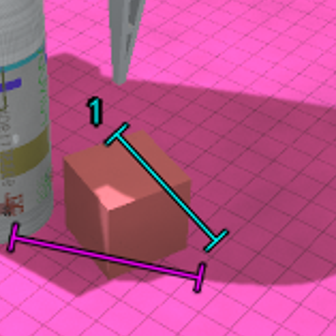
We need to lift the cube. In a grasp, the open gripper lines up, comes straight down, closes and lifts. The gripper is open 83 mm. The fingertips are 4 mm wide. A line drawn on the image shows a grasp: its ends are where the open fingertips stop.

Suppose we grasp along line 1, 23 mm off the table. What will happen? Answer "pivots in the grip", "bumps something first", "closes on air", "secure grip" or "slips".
secure grip
